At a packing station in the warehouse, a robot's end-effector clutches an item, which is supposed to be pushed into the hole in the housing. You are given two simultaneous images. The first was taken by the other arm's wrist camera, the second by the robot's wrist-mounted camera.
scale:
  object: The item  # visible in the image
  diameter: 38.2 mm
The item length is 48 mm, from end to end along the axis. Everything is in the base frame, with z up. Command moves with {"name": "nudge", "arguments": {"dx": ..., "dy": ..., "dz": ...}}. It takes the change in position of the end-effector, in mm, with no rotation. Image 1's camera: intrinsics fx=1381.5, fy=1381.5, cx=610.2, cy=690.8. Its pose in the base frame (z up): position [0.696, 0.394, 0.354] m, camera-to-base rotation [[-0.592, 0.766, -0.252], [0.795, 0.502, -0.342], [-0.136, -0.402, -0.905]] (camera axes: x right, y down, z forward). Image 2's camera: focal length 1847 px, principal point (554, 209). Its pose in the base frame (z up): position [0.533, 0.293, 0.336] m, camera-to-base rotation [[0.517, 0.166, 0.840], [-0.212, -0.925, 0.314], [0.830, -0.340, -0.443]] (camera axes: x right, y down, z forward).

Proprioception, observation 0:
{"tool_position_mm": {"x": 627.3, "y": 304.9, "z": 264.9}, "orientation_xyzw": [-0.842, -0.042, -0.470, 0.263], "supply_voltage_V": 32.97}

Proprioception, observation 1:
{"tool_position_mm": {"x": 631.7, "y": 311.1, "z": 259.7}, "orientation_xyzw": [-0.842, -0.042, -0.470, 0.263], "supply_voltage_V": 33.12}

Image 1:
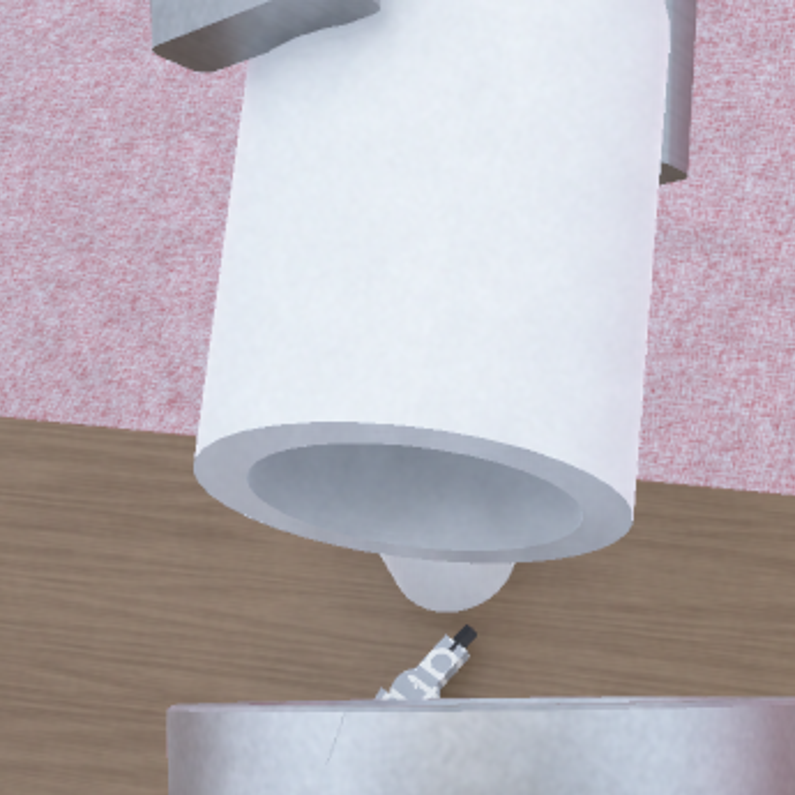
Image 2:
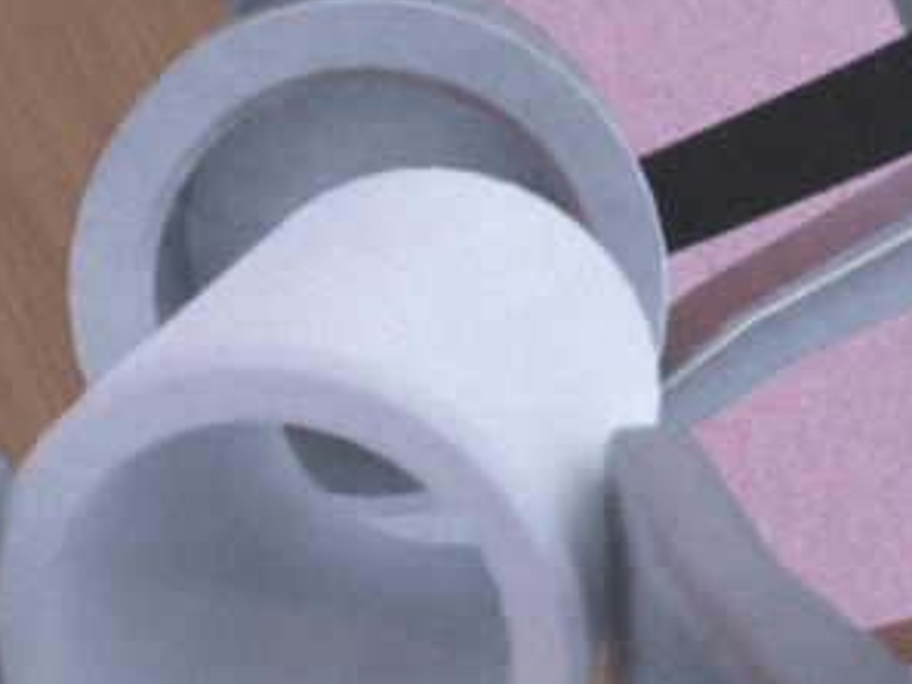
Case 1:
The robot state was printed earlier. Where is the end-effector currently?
{"x": 631.7, "y": 311.1, "z": 259.7}
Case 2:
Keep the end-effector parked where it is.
{"name": "nudge", "arguments": {"dx": 0.0, "dy": 0.0, "dz": 0.0}}
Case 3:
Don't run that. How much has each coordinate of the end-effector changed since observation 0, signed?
{"x": 4.4, "y": 6.2, "z": -5.2}
